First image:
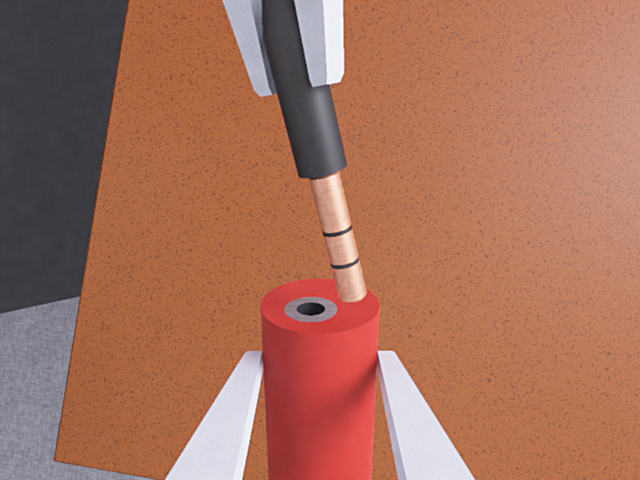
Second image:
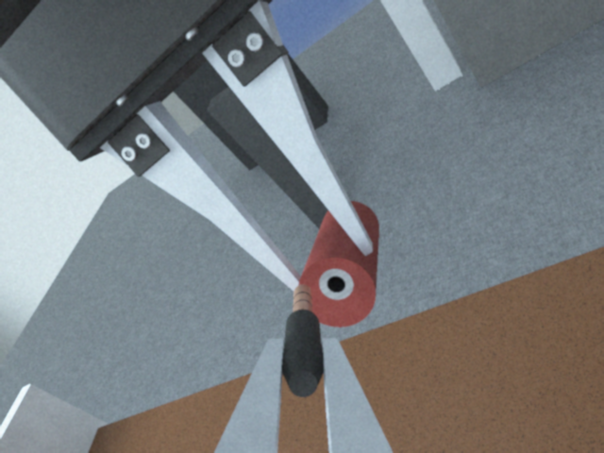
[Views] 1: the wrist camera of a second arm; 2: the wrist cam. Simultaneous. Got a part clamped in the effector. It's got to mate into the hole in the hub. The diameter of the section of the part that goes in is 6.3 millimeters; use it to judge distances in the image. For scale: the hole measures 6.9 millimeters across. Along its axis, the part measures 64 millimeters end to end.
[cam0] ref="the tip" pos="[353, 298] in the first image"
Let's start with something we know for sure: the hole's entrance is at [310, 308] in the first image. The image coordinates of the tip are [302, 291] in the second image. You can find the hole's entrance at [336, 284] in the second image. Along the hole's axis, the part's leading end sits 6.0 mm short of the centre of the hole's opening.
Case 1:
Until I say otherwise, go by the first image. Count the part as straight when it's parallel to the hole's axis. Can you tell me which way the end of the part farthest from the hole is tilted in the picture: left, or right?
Left

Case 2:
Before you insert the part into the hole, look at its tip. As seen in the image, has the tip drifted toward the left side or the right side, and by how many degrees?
The right side, 13 degrees

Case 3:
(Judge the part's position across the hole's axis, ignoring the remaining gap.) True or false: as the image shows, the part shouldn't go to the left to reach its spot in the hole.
False

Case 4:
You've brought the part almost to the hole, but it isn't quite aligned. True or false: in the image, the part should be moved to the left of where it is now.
True

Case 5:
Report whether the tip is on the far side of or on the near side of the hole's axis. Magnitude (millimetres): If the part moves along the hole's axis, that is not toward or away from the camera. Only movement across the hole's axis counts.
6.0 mm to the near side

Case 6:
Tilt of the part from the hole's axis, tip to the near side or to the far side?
far side

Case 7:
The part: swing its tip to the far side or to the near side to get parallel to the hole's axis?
near side
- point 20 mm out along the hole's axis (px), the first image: [310, 230]
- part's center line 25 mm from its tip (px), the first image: [328, 193]
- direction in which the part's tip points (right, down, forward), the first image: [0.23, 0.91, 0.36]
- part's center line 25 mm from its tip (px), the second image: [302, 318]
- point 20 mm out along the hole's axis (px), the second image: [329, 312]
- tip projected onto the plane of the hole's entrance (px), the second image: [305, 284]
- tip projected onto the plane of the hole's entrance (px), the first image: [352, 322]

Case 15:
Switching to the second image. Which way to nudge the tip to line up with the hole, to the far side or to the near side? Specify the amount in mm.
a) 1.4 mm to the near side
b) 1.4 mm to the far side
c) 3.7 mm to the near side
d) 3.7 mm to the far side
c

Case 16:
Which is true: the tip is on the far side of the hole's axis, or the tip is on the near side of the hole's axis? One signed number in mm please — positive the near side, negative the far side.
-3.7
